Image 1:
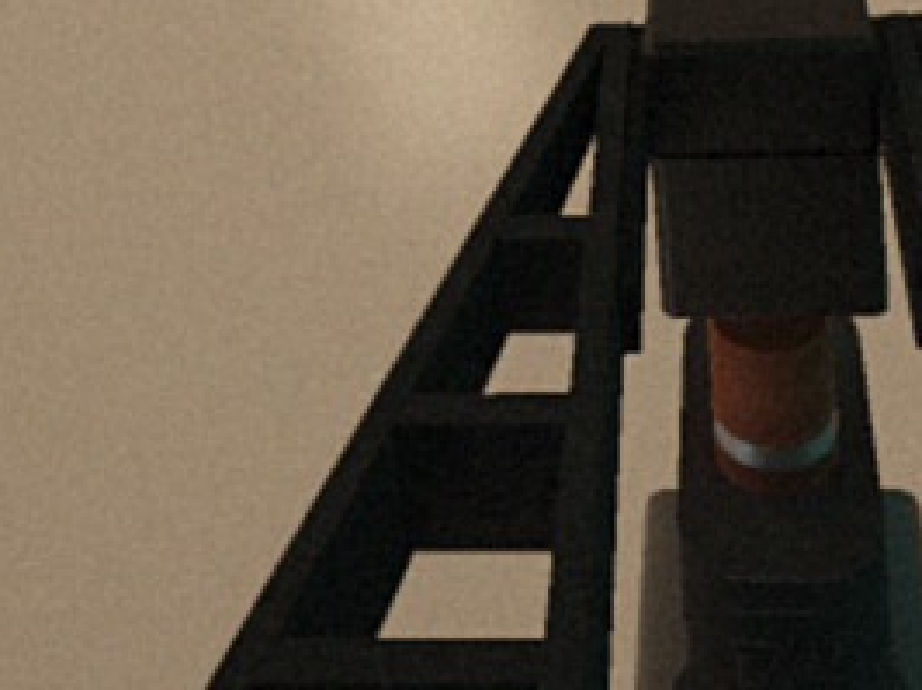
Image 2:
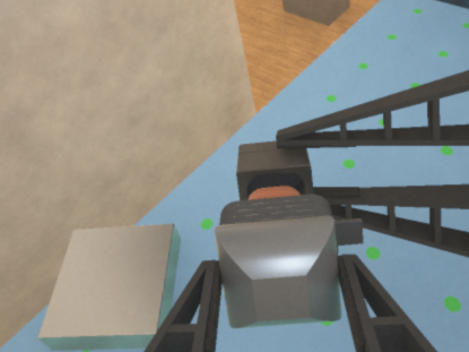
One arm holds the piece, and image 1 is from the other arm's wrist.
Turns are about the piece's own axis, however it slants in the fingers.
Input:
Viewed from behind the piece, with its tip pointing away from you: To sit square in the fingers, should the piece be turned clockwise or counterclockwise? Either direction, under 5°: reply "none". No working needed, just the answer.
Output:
none
